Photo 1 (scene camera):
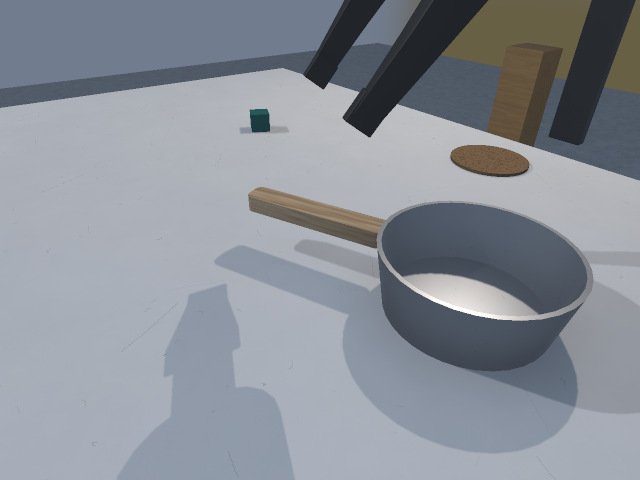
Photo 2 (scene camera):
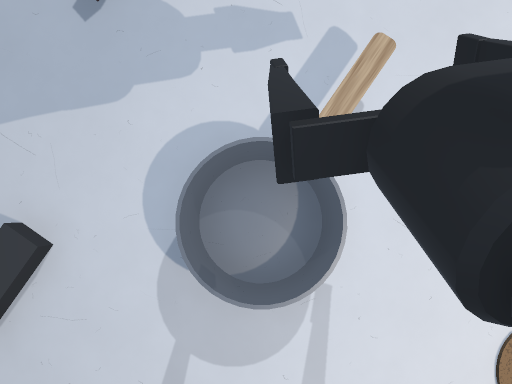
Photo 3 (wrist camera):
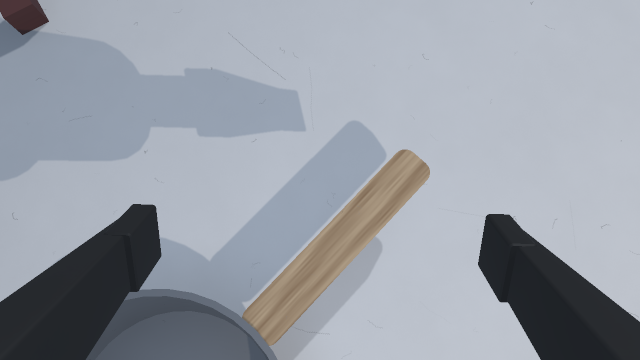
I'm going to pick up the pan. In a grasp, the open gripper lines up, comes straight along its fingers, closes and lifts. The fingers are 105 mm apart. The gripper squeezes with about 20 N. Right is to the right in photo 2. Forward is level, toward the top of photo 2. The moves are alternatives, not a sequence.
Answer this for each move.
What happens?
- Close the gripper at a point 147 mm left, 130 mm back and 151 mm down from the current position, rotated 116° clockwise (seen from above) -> A finger hits the table on the way in.
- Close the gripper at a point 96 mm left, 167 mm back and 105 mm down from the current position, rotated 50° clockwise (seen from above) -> A finger catches its edge, and pushes it aside.
